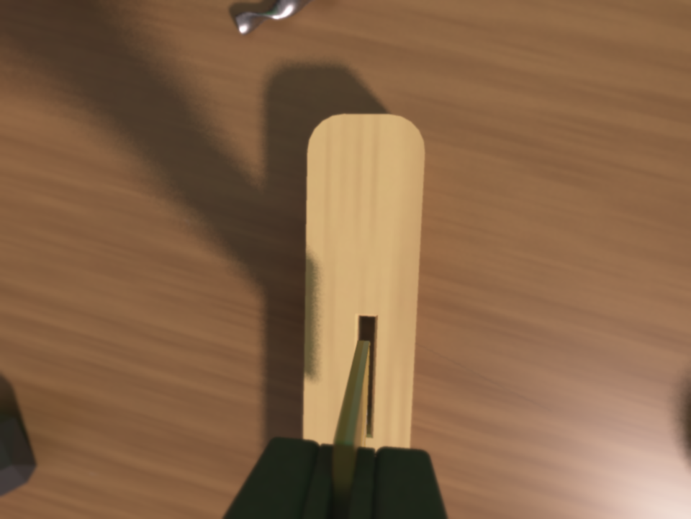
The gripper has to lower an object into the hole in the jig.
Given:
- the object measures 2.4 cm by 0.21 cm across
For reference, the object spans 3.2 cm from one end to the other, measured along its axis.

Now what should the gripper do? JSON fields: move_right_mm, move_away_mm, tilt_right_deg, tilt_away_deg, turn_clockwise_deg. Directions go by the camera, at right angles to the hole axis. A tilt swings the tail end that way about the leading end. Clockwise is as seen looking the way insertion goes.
{"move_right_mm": -0.2, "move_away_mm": -0.2, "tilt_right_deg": 0, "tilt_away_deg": 0, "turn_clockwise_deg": 0}
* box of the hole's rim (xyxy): [353, 316, 375, 435]
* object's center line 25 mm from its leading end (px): (347, 503)
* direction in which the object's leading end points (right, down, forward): [0.10, -0.13, 0.99]
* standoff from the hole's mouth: 12 mm
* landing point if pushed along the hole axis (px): (365, 377)
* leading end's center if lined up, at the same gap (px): (360, 404)
